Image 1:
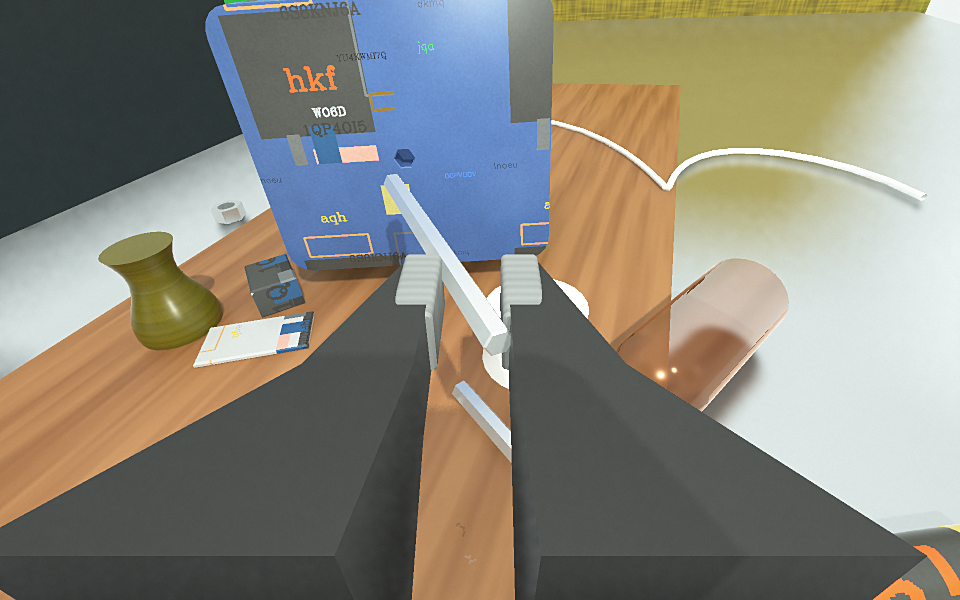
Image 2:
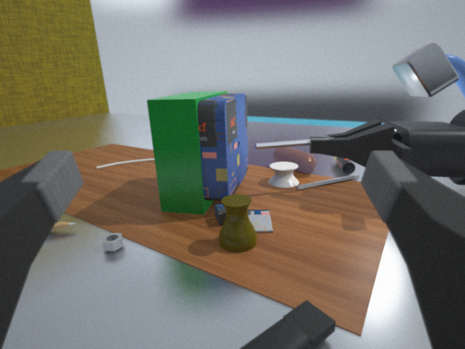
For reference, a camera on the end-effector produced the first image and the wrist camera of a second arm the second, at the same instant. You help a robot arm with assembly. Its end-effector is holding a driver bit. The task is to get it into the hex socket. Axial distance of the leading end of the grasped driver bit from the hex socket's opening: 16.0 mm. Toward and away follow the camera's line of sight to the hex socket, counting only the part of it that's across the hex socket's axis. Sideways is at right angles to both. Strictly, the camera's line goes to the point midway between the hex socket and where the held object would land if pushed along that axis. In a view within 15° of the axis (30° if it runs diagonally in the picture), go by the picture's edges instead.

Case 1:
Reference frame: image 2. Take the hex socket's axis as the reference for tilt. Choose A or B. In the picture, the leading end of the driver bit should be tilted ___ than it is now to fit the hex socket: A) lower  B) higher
B

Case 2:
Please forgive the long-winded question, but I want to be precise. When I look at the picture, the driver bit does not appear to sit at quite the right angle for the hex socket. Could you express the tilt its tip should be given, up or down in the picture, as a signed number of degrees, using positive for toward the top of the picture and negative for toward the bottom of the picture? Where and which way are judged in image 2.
+5.3°

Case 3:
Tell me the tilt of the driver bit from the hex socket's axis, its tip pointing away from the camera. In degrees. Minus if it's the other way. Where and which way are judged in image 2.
-21.1

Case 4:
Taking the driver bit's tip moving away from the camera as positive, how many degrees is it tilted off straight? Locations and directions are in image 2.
-21.1°

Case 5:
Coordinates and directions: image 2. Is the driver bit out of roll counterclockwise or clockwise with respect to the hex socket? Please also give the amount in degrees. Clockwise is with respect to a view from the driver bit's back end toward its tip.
3.3° clockwise

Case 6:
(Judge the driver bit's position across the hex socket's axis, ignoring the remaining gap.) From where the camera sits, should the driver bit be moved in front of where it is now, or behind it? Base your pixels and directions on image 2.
behind

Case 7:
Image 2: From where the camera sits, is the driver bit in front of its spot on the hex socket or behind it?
in front
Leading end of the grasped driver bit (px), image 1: (392, 182)
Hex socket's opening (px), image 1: (404, 158)
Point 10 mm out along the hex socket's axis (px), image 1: (400, 170)
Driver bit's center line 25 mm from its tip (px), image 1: (415, 216)
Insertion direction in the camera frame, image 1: [-0.02, -0.59, 0.80]
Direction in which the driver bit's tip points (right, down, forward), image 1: [-0.39, -0.53, 0.76]
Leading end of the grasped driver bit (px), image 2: (255, 146)
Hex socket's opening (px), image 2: (238, 144)
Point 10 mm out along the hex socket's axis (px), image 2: (249, 144)
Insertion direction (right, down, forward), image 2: [-0.97, -0.04, 0.22]
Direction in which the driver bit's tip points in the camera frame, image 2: [-0.99, 0.09, -0.13]
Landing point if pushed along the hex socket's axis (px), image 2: (238, 146)
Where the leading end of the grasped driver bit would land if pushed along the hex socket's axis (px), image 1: (400, 162)

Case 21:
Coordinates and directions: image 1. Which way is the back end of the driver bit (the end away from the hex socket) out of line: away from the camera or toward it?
Toward it
